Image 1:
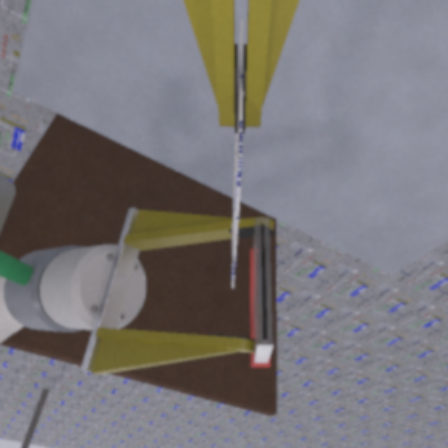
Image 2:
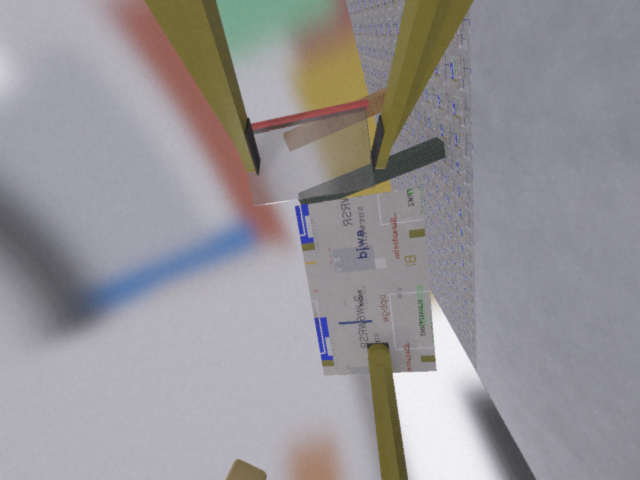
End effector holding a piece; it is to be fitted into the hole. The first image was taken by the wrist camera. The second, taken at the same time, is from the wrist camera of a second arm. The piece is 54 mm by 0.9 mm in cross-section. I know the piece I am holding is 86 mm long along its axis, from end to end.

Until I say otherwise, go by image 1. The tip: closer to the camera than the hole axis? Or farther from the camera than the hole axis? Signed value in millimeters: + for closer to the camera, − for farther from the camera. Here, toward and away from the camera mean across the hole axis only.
-20
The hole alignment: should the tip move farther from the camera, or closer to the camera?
closer
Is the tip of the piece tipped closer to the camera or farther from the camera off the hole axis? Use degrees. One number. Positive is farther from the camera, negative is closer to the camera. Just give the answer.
0
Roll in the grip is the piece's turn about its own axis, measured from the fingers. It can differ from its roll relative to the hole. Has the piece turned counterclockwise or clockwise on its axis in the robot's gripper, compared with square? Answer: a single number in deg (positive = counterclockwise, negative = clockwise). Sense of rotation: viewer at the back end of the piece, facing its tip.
0
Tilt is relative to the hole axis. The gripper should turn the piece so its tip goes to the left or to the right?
So the tip goes to the right.
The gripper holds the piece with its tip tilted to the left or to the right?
The tip is tilted to the left.
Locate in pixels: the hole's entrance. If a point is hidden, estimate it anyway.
(263, 276)
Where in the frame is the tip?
(233, 232)
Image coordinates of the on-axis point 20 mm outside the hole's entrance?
(266, 257)
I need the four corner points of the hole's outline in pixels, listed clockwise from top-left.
(260, 223), (264, 223), (267, 338), (262, 338)
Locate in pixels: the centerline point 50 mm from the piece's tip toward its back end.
(237, 163)
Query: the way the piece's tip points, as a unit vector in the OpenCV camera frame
[-0.05, 0.48, 0.87]
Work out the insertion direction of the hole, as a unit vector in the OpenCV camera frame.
[-0.02, 0.48, 0.87]
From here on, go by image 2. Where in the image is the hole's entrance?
(313, 197)
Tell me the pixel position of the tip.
(355, 196)
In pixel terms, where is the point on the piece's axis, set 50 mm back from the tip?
(369, 304)
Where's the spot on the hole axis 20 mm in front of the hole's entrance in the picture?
(319, 237)
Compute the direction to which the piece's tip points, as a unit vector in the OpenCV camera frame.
[-0.16, -0.97, -0.18]
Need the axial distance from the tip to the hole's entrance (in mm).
3 mm
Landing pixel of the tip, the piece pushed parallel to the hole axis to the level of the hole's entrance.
(354, 190)
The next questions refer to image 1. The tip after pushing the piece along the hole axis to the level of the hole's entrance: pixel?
(233, 235)
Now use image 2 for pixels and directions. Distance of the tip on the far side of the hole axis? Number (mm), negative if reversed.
-16
